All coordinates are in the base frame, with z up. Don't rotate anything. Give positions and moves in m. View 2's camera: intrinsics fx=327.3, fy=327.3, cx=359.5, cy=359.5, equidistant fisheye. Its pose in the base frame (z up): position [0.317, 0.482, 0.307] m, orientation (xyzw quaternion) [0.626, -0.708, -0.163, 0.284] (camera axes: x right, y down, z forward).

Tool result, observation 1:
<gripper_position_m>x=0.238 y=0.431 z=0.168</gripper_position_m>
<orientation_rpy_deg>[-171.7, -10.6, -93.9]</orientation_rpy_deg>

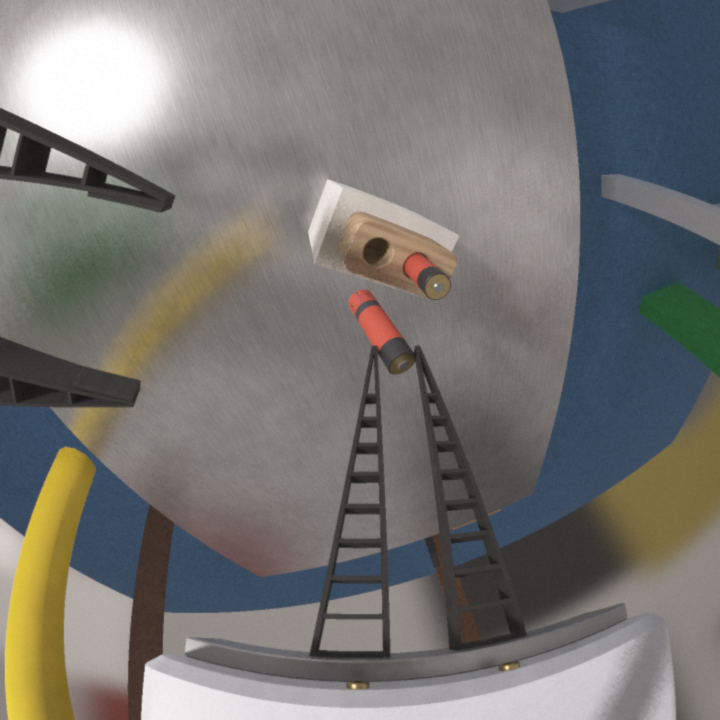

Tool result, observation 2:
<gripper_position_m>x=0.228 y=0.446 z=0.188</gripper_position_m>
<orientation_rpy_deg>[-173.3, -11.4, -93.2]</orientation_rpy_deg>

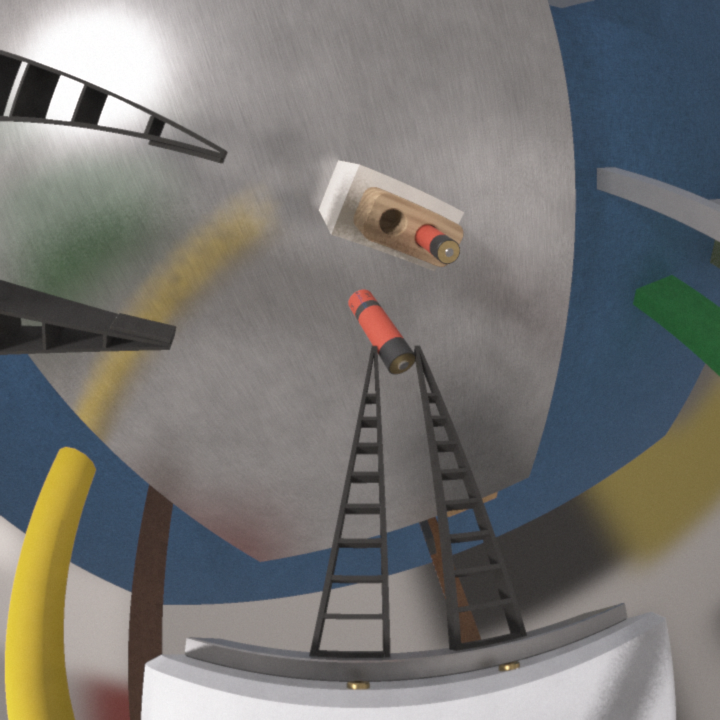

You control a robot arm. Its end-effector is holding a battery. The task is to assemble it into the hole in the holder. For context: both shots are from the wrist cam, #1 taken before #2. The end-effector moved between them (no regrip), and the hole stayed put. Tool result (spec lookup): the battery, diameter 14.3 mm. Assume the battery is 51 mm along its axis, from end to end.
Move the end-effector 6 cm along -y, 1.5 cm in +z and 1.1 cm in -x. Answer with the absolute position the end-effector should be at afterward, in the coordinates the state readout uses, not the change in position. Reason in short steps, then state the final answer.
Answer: Now at x=0.228 y=0.446 z=0.188
Move by x=-0.011 y=-0.060 z=0.015
x: 0.228 - 0.011 = 0.217
y: 0.446 - 0.060 = 0.386
z: 0.188 + 0.015 = 0.203
Answer: x=0.217 y=0.386 z=0.203
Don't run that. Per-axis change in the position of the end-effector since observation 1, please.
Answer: x=-0.010 y=0.015 z=0.020
